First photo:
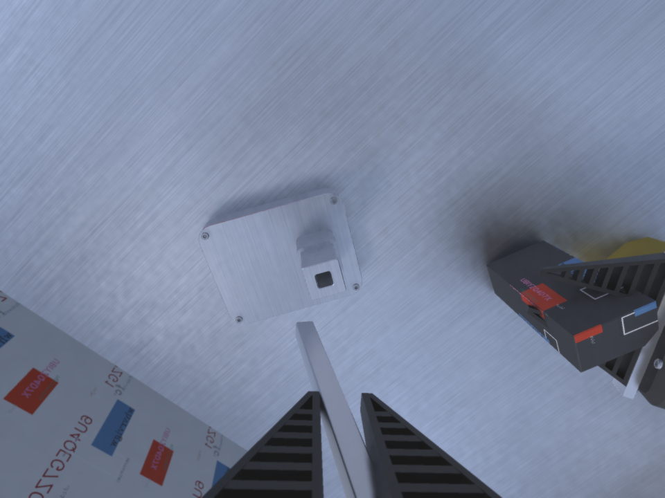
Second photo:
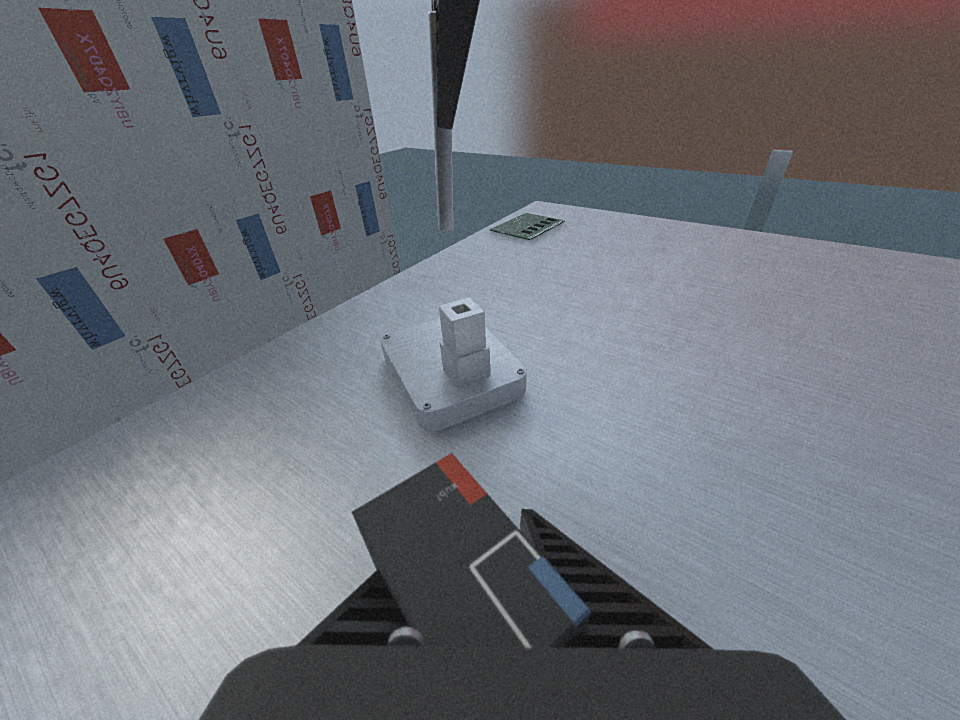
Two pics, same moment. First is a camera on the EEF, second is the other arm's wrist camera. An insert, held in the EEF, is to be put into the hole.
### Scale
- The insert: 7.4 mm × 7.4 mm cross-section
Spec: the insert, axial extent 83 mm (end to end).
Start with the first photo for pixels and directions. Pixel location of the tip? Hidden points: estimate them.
(304, 328)

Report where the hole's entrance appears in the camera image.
(324, 280)

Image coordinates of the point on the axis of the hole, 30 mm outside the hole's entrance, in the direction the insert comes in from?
(330, 308)

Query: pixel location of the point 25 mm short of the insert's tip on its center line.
(316, 363)

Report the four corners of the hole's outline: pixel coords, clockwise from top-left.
(314, 275), (330, 271), (334, 284), (318, 289)

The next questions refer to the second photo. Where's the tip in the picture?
(445, 227)

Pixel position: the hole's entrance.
(461, 308)

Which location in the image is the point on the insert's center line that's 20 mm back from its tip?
(444, 187)

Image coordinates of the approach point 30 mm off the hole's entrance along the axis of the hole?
(456, 256)

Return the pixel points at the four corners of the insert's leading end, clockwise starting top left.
(438, 224), (451, 224), (452, 230), (439, 230)

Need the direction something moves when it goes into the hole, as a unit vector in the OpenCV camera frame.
[0.04, 0.80, 0.60]

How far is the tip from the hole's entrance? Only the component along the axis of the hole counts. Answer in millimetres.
41.2 mm

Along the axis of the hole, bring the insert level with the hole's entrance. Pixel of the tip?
(452, 299)

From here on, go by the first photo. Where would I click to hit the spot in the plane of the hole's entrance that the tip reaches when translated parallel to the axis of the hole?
(301, 285)

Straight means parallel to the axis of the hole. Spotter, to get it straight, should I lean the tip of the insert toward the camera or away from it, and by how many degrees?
Toward the camera, 2°

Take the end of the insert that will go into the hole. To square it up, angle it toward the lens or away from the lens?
Toward the lens

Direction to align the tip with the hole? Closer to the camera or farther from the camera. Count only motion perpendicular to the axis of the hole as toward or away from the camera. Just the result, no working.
closer

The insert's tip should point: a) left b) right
b

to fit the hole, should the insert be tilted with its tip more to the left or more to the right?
right

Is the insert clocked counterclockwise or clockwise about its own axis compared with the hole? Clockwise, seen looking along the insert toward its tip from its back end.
clockwise

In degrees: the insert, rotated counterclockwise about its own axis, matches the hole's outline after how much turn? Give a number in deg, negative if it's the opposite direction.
18

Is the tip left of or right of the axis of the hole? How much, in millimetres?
12.5 mm left
